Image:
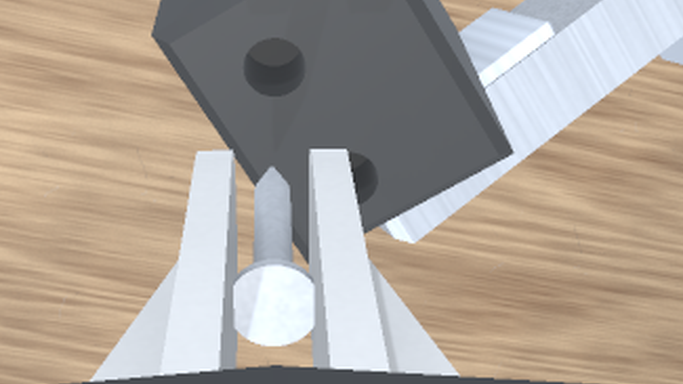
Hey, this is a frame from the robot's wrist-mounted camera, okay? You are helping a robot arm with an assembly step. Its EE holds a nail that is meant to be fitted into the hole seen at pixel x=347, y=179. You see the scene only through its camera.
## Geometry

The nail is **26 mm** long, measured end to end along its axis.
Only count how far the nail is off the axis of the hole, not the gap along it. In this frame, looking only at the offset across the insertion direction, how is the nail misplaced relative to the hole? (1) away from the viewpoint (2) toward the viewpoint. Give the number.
2

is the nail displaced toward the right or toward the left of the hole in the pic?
toward the left

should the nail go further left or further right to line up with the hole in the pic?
further right
